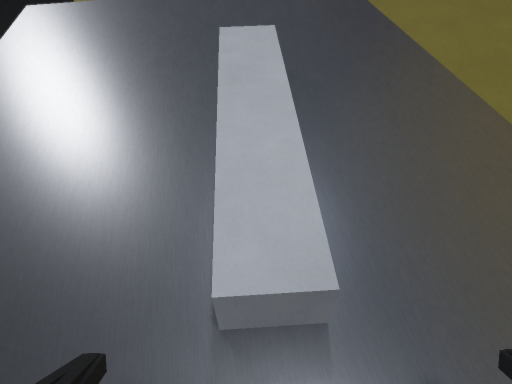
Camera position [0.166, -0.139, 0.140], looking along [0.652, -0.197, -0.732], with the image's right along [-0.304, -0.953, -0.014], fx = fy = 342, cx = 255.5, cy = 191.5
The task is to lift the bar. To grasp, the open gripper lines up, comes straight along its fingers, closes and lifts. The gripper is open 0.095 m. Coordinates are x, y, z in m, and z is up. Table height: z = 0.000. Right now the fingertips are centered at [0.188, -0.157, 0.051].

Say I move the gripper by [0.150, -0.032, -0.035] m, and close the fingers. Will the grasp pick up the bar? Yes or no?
Yes

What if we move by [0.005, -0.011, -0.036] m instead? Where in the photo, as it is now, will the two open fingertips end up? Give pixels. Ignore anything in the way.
[177, 368] and [459, 366]

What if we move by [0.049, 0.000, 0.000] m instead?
[103, 214] and [386, 210]
